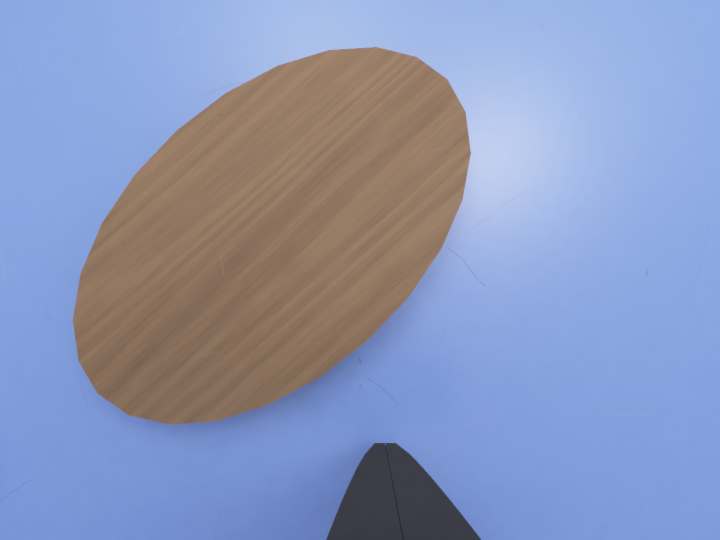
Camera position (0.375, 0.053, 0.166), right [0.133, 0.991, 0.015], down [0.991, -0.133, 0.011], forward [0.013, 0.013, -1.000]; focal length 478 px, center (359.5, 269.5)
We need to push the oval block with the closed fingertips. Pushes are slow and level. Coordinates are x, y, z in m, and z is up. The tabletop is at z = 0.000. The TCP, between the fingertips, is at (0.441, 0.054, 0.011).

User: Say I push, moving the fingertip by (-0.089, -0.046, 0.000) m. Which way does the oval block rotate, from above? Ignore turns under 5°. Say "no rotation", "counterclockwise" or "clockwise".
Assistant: clockwise

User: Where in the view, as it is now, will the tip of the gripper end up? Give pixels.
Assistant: (209, 213)

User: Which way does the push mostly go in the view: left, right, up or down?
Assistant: up

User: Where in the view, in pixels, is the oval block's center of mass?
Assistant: (276, 237)

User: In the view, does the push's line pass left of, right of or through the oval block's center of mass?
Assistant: Left of it
